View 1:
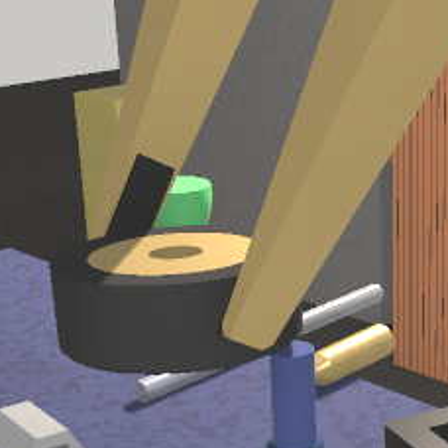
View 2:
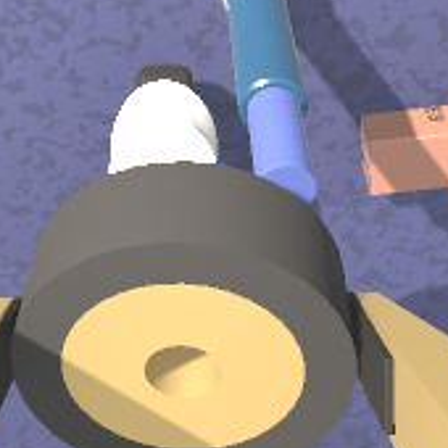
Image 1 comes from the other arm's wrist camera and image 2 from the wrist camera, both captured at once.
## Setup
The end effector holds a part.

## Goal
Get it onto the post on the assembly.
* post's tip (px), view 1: (291, 348)
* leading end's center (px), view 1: (182, 335)
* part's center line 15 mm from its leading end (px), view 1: (176, 267)
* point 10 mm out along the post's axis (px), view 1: (290, 304)
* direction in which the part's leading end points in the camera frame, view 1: [0.04, 0.95, 0.31]
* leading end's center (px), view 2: (187, 280)
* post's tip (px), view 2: (286, 189)
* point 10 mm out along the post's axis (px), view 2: (294, 234)
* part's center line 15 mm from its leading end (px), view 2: (183, 354)
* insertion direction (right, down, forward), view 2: [-0.01, -0.49, 0.87]
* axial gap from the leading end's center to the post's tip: 2.5 mm
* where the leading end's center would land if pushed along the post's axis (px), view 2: (187, 269)
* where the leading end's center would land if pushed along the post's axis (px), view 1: (183, 346)
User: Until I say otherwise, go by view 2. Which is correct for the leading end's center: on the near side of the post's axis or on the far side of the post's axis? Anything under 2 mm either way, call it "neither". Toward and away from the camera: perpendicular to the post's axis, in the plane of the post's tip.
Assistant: far side
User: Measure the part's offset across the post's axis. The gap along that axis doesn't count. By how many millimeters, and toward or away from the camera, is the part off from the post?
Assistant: 15.9 mm away from the camera.
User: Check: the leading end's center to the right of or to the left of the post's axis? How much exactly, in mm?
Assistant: left, 17.4 mm
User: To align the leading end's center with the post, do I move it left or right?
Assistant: right
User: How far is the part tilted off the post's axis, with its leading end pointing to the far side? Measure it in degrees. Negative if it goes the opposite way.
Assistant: 1
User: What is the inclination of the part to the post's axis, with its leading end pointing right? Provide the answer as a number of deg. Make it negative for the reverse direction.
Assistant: 3
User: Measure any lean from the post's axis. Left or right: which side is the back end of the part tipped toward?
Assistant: Left
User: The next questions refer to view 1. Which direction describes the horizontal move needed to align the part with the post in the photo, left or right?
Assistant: Right
